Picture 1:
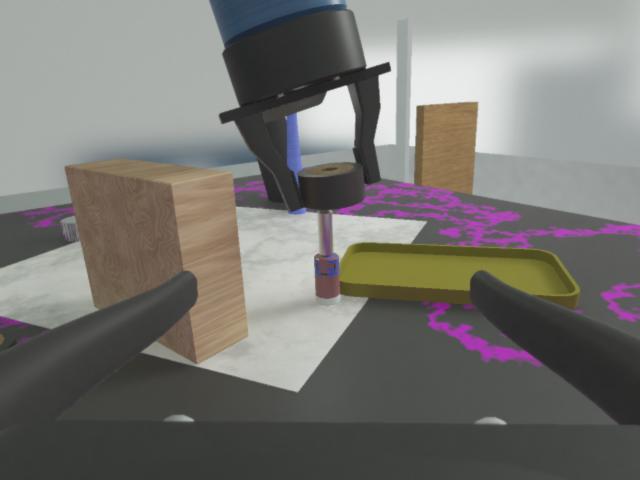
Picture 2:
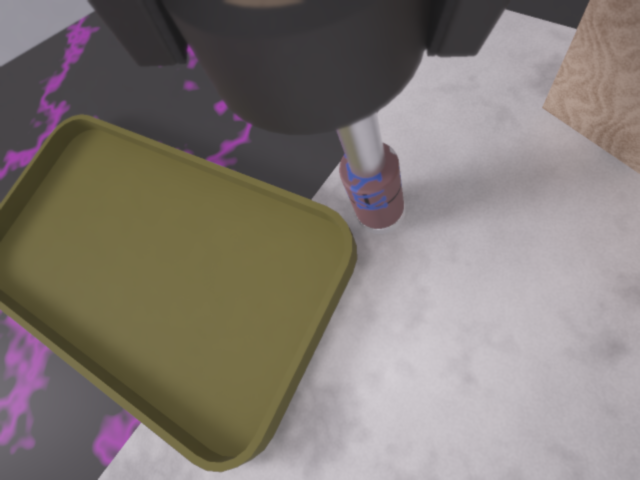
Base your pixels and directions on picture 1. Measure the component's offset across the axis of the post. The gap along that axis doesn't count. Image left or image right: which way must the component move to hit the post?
Image left
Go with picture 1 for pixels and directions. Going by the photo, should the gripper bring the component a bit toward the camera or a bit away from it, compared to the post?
A bit away from the camera, 3.4 mm.
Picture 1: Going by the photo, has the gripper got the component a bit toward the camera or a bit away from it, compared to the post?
A bit toward the camera, 3.4 mm.
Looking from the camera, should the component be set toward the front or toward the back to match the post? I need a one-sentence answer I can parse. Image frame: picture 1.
It should be set toward the back.
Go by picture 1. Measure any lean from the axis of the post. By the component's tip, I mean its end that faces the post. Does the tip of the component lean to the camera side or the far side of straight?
It leans to the far side, by 2°.
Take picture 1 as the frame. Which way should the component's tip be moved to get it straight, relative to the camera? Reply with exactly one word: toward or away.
toward
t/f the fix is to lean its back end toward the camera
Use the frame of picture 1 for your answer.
false
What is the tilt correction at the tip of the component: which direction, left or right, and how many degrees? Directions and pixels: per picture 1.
Left, 5°
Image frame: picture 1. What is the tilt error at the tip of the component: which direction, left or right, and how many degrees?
Right, 5°
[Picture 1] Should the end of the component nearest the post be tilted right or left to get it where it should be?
left
